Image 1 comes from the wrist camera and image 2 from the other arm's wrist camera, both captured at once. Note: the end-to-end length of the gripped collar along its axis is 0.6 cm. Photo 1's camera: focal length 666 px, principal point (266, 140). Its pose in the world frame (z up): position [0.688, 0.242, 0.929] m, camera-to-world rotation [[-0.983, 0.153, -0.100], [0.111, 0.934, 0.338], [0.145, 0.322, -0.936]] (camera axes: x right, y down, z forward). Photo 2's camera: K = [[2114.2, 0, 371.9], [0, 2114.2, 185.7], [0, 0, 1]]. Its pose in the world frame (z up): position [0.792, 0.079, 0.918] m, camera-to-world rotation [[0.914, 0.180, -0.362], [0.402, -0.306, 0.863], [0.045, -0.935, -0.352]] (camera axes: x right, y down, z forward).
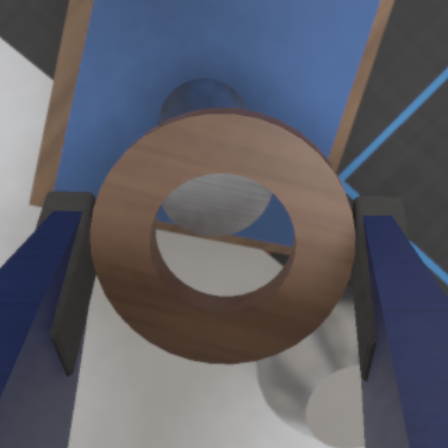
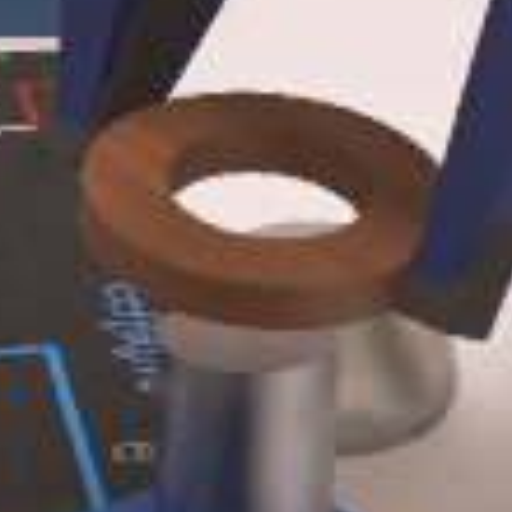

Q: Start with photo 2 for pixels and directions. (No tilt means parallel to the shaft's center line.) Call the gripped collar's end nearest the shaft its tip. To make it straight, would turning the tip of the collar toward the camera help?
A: Yes

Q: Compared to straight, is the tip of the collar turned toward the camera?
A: No

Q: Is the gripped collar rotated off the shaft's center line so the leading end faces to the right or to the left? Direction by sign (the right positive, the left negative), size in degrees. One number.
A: -4

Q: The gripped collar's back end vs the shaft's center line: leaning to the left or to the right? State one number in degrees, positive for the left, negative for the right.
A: -4

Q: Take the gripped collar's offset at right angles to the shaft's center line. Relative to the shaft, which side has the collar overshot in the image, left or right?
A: Right

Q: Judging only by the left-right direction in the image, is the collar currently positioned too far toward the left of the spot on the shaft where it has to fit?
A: No

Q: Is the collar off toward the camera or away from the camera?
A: away from the camera

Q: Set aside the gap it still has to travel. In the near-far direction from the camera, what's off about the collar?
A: It's too far from the camera.

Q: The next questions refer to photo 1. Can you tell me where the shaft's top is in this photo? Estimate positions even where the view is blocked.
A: (216, 184)

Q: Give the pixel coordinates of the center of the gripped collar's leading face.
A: (225, 231)

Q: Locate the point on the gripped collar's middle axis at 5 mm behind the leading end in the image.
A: (223, 241)

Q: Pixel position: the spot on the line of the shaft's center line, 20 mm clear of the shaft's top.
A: (225, 229)

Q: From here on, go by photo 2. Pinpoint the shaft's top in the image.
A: (248, 332)

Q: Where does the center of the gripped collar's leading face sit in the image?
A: (264, 225)

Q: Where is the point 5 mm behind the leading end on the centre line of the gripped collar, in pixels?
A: (268, 191)

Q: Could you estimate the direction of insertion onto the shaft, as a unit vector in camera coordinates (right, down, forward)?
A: [-0.04, 0.93, 0.35]

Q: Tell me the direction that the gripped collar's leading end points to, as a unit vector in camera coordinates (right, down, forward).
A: [-0.11, 0.85, 0.51]

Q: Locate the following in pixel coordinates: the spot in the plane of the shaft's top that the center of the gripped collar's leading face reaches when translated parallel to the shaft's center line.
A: (261, 320)

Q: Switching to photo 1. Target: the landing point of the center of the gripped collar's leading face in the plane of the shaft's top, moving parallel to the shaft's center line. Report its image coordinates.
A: (219, 202)

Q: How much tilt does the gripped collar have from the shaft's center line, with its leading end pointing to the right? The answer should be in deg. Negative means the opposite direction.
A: +8

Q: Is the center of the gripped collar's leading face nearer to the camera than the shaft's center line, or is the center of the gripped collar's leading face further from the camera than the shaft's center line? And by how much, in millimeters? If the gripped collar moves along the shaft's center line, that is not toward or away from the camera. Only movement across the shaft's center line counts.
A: Further, 4.0 mm

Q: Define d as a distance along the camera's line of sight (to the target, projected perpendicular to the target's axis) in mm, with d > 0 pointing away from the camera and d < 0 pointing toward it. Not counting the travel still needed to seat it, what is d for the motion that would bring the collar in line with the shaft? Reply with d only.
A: -4.0
